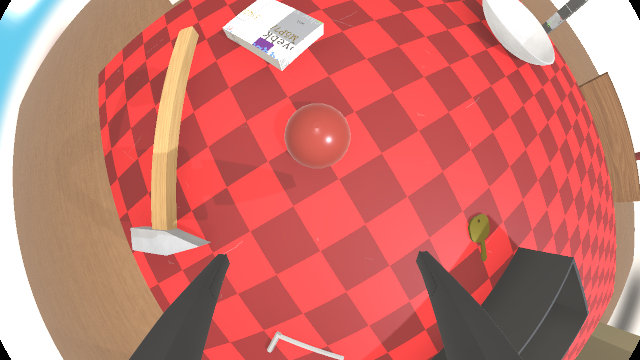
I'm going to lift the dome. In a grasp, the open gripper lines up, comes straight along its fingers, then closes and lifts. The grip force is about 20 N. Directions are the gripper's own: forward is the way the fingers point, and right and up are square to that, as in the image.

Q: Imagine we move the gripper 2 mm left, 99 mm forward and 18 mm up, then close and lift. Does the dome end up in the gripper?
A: No.

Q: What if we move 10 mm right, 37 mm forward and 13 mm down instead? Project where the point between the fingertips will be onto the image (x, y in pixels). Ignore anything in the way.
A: [338, 236]

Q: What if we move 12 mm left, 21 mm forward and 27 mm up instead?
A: [298, 195]

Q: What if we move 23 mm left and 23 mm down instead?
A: [282, 288]

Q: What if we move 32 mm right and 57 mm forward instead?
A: [366, 203]

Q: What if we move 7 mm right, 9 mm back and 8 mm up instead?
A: [339, 264]

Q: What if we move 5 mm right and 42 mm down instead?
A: [332, 306]
